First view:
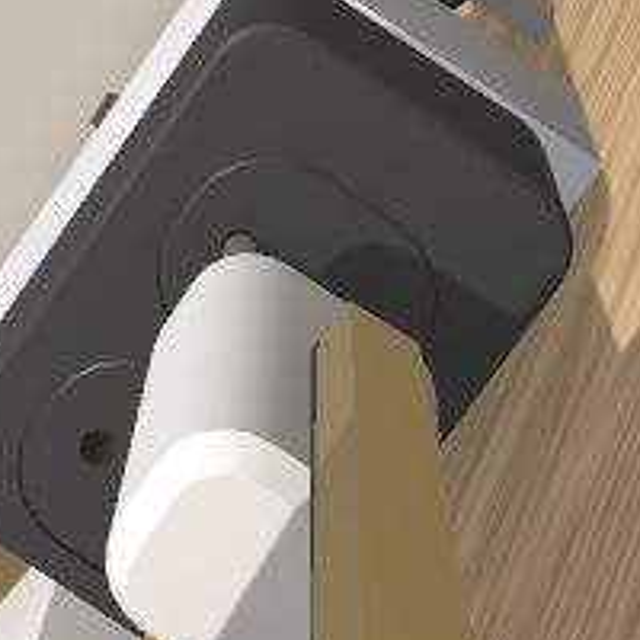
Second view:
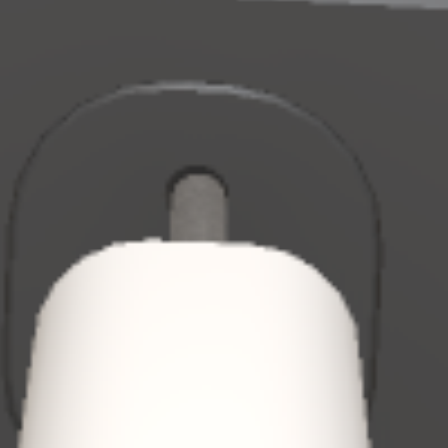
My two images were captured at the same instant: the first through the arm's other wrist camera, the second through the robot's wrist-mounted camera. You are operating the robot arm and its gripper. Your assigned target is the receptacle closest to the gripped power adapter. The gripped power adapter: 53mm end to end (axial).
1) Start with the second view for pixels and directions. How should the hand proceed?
It's lined up and straight, so slide it straight in.
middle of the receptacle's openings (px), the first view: (297, 287)
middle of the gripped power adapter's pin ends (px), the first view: (299, 286)
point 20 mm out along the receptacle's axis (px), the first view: (294, 387)
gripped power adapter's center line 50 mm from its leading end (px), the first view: (279, 584)
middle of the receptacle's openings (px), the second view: (191, 307)
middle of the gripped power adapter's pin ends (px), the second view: (196, 310)
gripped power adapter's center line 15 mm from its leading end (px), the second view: (194, 425)
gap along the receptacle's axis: 0.5 mm
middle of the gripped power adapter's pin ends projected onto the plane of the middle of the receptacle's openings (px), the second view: (196, 307)
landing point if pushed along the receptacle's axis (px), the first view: (299, 284)
